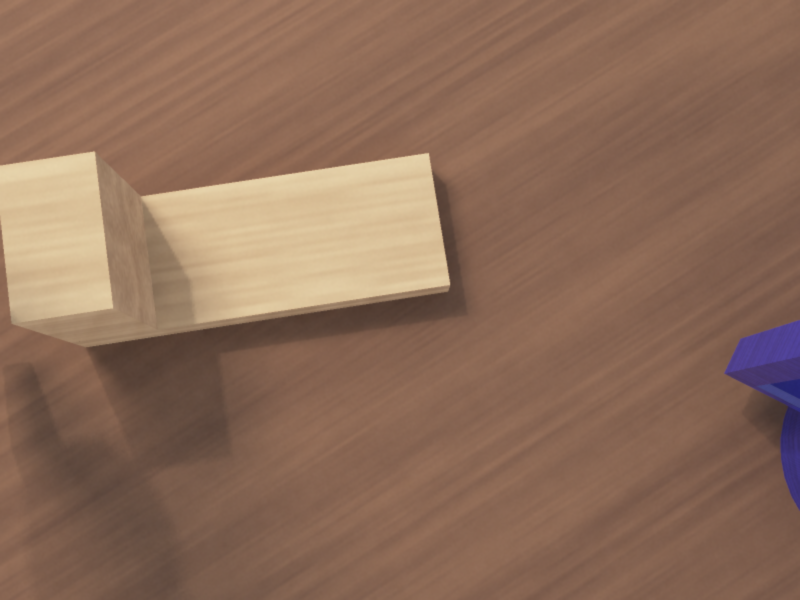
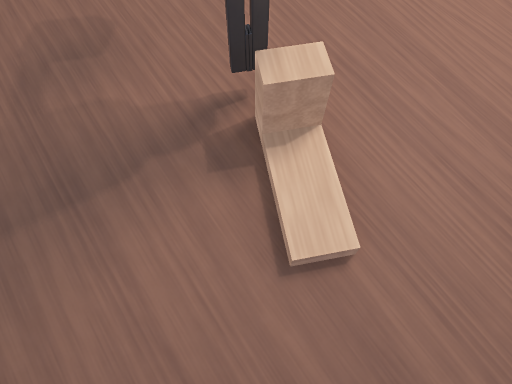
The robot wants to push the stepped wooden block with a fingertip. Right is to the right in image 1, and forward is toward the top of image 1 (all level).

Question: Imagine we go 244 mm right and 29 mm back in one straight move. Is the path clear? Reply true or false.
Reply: false
